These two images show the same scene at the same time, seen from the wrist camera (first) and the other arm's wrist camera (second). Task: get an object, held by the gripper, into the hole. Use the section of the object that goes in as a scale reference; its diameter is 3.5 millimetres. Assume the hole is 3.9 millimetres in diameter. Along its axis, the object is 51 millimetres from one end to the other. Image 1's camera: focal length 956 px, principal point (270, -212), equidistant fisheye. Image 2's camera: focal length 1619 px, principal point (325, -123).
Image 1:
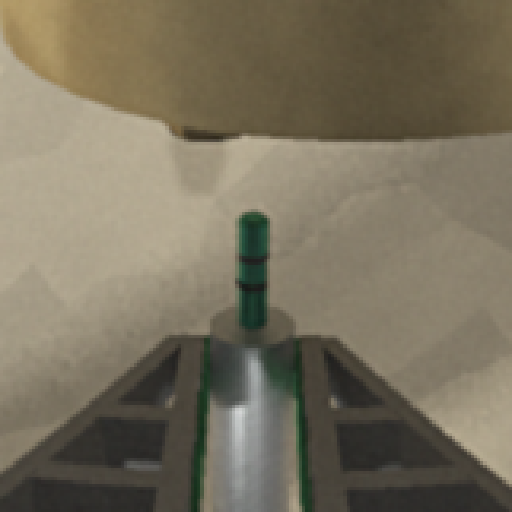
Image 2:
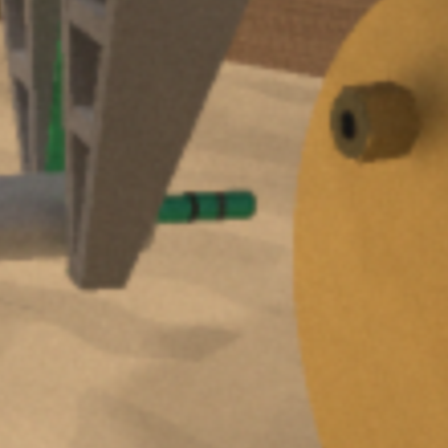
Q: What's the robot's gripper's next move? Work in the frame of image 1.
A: Swing the object's rear end 5° right and 3° farther from the camera, pivoting on its tip. Shift the object 2.9 mm left and 7.0 mm closer to the camera. Then slide it straight in.
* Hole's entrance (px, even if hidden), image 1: (213, 122)
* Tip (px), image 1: (253, 215)
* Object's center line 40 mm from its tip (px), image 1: (251, 490)
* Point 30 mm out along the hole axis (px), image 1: (241, 370)
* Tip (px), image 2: (253, 204)
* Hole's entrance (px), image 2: (348, 125)
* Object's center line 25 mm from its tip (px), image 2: (48, 215)
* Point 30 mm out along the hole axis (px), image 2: (126, 156)
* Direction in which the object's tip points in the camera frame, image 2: [0.88, 0.04, 0.46]
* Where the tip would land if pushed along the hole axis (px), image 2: (355, 187)
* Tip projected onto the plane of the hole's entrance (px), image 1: (241, 92)
